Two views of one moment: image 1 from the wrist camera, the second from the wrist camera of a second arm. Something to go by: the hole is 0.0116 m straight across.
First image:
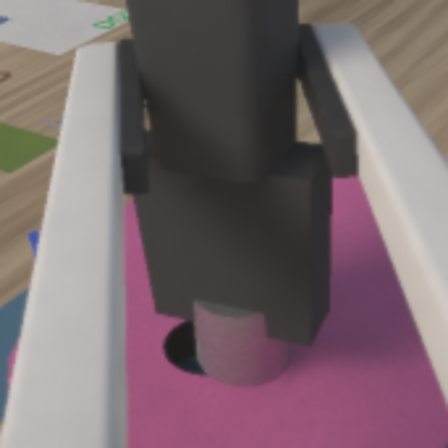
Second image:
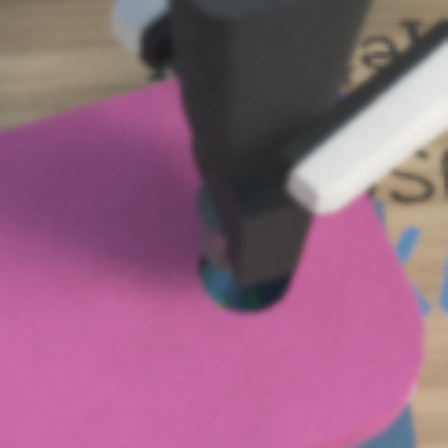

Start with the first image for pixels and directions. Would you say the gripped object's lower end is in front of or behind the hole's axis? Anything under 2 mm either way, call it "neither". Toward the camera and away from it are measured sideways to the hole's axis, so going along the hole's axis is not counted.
in front
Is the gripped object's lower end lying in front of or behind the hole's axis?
in front
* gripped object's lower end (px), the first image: (245,356)
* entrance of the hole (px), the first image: (211,344)
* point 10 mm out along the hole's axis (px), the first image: (204,267)
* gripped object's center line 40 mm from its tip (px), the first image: (217,31)
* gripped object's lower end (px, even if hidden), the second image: (241,234)
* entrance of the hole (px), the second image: (245,270)
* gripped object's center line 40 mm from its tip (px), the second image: (256,51)
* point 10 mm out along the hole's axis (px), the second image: (249,232)
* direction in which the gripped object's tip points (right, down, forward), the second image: [-0.01, 0.51, 0.86]
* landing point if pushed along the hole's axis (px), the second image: (241,235)
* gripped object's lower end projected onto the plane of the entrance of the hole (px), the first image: (245,357)
